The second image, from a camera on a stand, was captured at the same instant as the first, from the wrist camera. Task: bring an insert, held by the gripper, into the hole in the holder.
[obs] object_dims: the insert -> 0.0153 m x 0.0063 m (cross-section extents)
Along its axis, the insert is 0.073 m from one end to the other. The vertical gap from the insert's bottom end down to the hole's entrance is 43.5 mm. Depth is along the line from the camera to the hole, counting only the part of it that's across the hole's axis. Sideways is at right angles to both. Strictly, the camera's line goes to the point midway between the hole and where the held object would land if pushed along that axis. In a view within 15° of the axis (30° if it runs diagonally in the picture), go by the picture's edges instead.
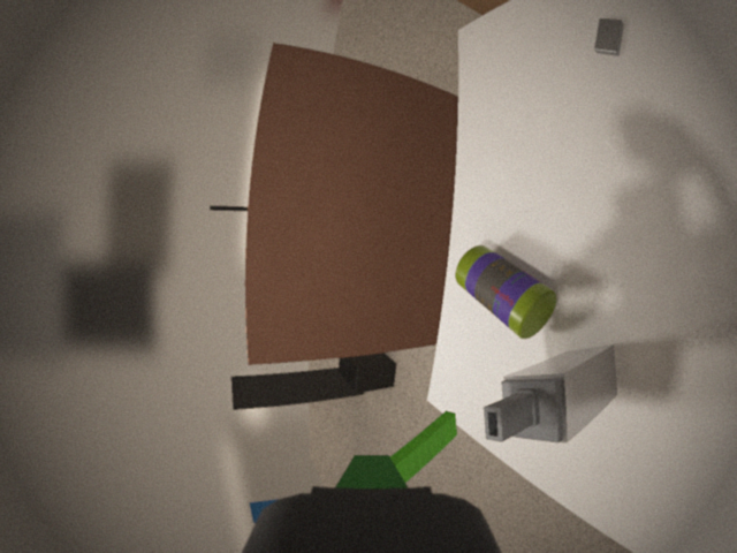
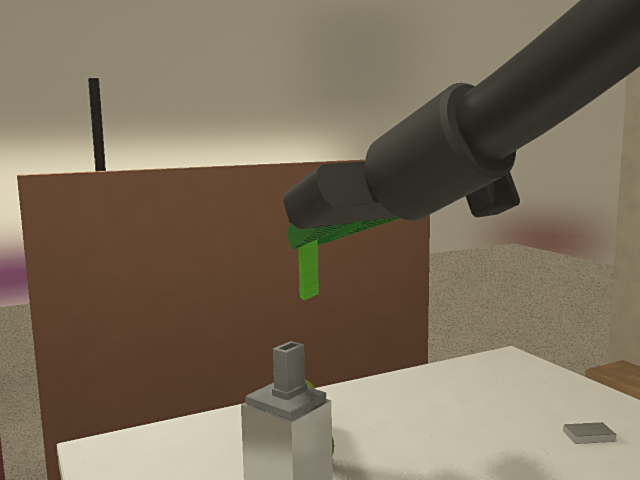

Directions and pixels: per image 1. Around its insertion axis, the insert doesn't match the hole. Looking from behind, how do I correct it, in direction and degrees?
Counter-clockwise by 15°

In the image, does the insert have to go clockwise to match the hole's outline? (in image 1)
No.

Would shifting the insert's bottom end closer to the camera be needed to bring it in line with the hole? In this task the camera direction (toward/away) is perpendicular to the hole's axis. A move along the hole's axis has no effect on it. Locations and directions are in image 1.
no

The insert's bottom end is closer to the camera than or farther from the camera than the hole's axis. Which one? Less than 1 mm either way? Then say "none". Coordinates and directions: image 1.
closer

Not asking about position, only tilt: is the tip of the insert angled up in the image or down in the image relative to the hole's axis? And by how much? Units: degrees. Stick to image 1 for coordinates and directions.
up, 19°

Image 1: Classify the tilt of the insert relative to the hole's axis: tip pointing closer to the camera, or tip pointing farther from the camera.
farther

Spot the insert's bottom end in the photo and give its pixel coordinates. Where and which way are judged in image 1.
(452, 422)

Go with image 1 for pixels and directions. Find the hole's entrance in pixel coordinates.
(492, 424)

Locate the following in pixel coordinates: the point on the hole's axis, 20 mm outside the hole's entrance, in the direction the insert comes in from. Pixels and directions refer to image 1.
(471, 433)

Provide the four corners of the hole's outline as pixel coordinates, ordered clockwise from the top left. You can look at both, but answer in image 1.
(487, 411), (496, 412), (498, 437), (488, 435)

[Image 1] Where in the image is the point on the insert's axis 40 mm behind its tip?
(402, 466)

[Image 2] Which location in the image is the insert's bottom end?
(309, 295)

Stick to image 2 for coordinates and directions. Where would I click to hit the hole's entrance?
(288, 346)

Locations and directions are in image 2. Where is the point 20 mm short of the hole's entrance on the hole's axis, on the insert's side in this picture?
(288, 324)

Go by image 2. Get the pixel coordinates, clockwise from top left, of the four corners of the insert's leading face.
(299, 297), (314, 291), (318, 294), (304, 300)

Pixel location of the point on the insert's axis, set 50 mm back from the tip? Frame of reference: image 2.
(308, 246)

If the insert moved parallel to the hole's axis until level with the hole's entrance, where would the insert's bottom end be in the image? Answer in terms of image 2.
(310, 343)

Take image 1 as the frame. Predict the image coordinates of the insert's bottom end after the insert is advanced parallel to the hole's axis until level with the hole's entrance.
(503, 402)
